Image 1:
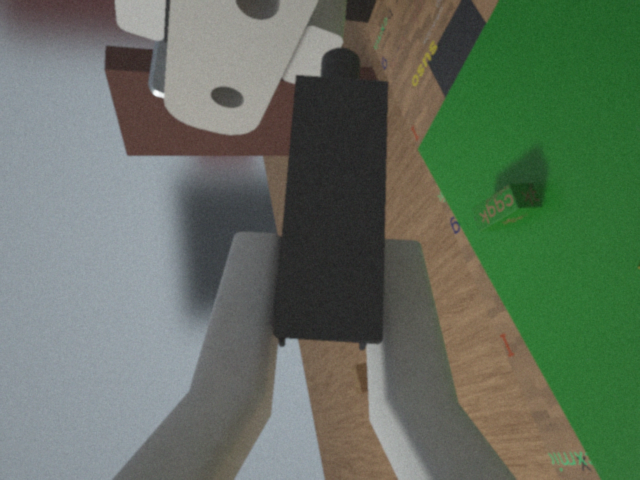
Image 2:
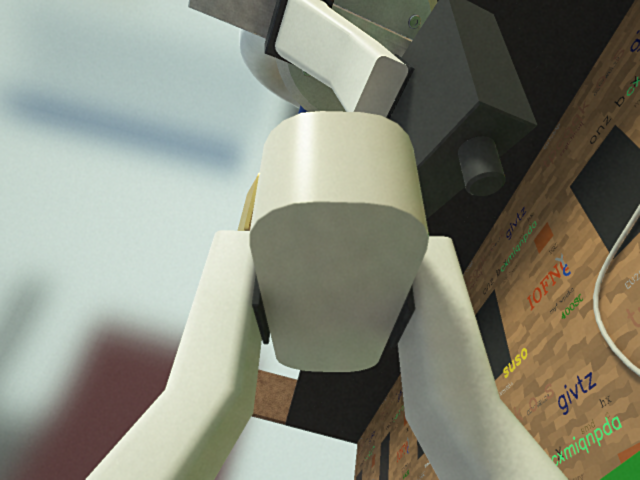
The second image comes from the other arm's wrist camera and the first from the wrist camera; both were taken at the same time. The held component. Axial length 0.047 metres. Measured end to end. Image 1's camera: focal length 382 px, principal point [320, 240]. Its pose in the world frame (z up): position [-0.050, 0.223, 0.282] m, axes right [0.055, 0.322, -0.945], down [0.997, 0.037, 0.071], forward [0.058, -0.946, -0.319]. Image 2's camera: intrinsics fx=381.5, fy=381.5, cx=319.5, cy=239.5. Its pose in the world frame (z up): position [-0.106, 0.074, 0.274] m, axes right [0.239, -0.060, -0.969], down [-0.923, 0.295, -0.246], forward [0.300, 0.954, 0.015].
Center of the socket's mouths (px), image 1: [240, 56]
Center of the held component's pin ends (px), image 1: [335, 104]
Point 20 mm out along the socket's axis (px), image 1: [230, 145]
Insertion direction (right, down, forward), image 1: [0.02, -0.95, 0.30]
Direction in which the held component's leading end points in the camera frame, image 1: [0.06, -0.97, 0.24]
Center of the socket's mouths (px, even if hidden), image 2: [342, 239]
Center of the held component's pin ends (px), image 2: [438, 224]
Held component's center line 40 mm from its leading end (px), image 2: [416, 97]
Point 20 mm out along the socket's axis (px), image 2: [341, 167]
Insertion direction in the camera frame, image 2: [-0.02, 0.81, -0.58]
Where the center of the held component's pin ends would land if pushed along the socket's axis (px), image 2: [443, 248]
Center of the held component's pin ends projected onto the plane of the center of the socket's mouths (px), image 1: [336, 80]
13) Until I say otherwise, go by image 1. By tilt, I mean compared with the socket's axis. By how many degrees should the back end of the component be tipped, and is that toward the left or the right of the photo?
2°, toward the right.
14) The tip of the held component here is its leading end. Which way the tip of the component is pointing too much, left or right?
It points too much to the right.
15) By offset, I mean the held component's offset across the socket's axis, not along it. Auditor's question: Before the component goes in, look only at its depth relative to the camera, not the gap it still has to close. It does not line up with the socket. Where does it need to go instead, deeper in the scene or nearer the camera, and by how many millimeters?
Nearer the camera, 3.9 mm
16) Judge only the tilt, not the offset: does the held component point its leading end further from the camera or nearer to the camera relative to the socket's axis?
Nearer
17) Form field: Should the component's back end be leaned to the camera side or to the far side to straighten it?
The back end should be leaned 4° to the camera side.
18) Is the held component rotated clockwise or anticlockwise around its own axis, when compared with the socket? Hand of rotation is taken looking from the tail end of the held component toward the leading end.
Anticlockwise
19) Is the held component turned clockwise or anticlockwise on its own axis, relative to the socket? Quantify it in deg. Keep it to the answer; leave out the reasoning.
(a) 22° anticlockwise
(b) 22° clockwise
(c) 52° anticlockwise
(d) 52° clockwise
a
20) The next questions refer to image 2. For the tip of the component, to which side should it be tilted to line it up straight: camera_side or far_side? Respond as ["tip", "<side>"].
["tip", "camera_side"]
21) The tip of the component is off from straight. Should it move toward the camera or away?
toward
